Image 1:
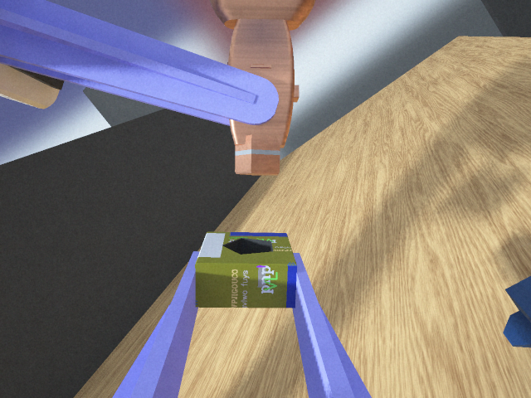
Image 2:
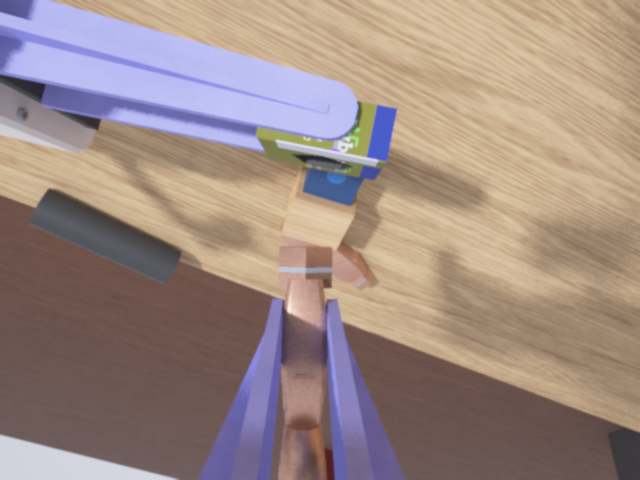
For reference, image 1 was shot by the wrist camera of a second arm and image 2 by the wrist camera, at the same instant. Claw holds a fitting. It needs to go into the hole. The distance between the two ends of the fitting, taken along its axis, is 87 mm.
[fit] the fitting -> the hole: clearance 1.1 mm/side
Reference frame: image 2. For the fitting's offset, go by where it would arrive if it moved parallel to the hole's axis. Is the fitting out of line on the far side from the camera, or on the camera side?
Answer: On the far side from the camera, 3.0 mm.
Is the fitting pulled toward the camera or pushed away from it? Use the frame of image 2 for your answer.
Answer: pushed
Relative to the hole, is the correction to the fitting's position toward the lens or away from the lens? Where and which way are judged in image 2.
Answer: Toward the lens
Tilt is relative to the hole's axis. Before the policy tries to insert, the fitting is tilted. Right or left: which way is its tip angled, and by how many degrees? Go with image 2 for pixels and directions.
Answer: Left, 10 degrees
